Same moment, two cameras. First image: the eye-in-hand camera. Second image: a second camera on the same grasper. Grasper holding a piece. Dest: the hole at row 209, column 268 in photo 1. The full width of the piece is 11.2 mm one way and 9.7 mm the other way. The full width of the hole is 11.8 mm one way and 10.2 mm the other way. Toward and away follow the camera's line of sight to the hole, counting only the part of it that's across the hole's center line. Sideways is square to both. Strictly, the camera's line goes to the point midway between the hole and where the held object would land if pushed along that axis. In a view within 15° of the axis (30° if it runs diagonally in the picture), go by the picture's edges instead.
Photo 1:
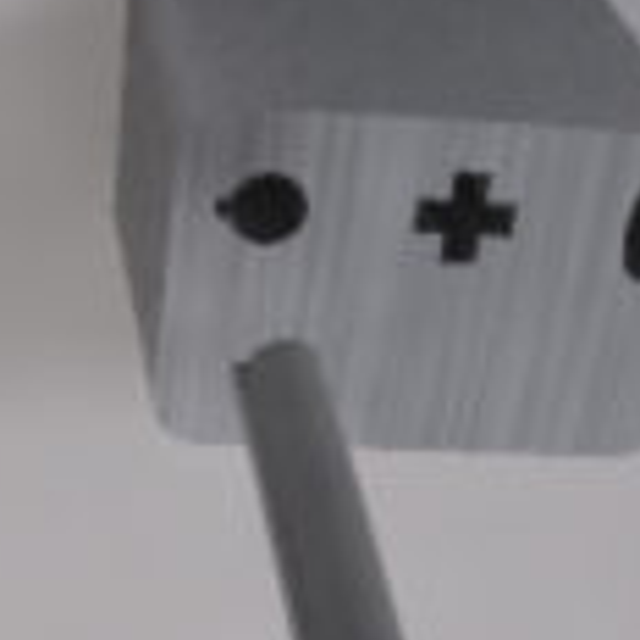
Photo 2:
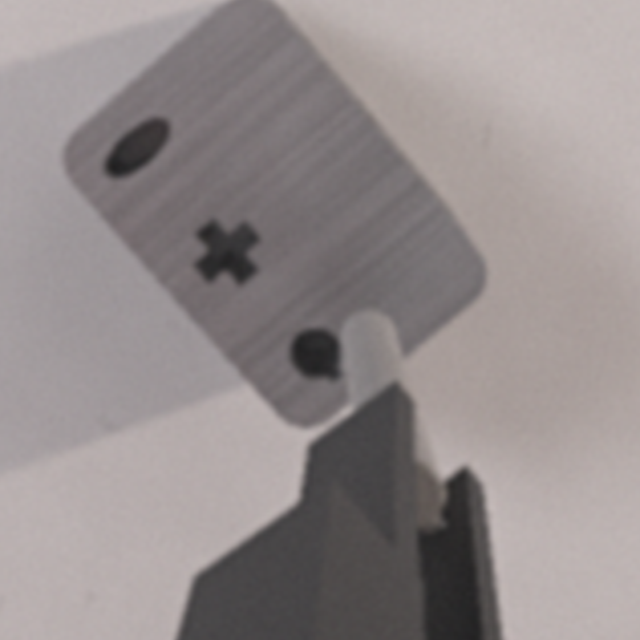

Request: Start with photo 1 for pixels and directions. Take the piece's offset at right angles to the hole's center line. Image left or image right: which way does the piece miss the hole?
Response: Image left
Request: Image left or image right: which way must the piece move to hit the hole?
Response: Image right
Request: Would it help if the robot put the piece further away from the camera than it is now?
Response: No
